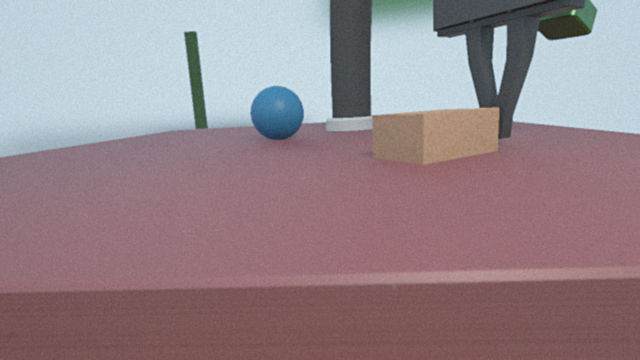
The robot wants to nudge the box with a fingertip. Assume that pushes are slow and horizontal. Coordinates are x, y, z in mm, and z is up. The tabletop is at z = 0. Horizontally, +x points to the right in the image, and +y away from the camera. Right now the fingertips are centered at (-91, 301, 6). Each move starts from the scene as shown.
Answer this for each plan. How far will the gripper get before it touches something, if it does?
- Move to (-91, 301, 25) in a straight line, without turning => All the way
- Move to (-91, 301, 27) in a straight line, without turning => All the way
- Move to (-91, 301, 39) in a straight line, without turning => All the way
